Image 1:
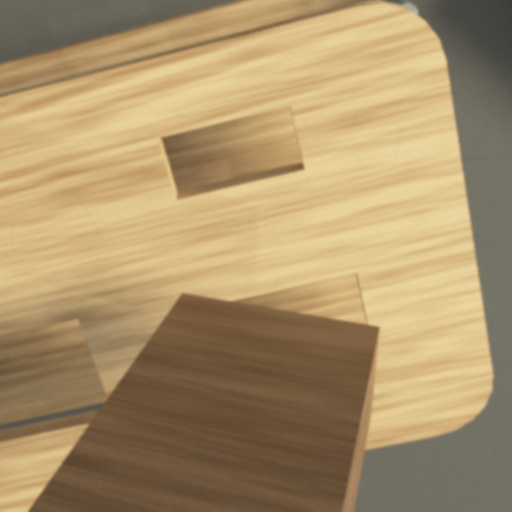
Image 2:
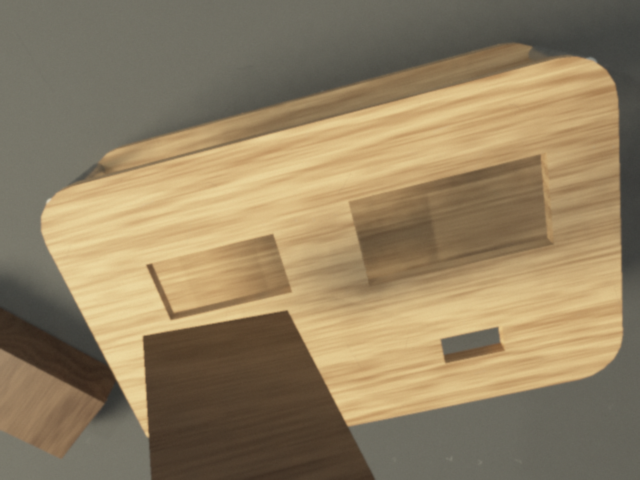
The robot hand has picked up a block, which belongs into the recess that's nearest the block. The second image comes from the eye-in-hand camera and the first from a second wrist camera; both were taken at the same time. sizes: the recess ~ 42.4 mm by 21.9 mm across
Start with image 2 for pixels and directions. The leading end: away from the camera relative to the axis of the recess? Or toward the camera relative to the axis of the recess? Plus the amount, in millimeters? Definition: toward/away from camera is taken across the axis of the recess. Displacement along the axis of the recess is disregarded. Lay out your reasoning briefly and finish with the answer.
Image 2: leading end at (220, 351), recess at (219, 278)
Image 1: leading end at (275, 351), recess at (278, 330)
Let g be the gap along the axis, d the offset away from image 2's camera, and s the offset to the right in image 2
s ≈ 6.0 mm
In image 2 it looks 20.0 mm out along the axis: 0.51 g + 0.86 d - 0.03 s = 20.0
In image 1 it looks 4.0 mm out along the axis: 0.56 g - 0.75 d - 0.37 s = 4.0
Solving: g = 23.7 mm, d = 9.4 mm
Answer: away, 9.4 mm

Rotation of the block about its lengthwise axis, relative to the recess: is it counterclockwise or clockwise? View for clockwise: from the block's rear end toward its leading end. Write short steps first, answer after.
Across its leading end, its midline runs from (147, 365) to (288, 338)
Matched to the recess, that would run from (152, 379) to (285, 324)
So it's rolled about 15° clockwise
Answer: clockwise

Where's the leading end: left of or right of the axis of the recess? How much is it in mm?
right, 6.0 mm

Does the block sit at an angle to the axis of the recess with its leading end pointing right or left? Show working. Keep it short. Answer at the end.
Leading end at (220, 351)
30 mm back along its center line: (240, 424)
If it were straight, that would be at (201, 428)
The difference has a component of 36.8 px right
At about 4.17 px/mm, that's 36.8 / 4.17 = 8.8 mm
Its rear end leans asin(8.8 / 30) = 17° that way, so its leading end points left
Answer: left
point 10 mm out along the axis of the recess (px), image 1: (282, 355)
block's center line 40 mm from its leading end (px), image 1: (217, 489)
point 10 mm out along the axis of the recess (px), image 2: (214, 294)
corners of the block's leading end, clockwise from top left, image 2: (142, 335), (287, 309), (288, 365), (152, 393)
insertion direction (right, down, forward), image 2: [-0.01, -0.42, 0.91]
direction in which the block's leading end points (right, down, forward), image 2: [-0.31, -0.41, 0.86]
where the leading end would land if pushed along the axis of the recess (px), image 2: (231, 307)
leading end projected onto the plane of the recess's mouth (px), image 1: (268, 291)

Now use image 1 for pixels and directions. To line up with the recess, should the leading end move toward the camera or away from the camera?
away

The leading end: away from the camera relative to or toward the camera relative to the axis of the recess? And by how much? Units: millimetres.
toward, 11.1 mm
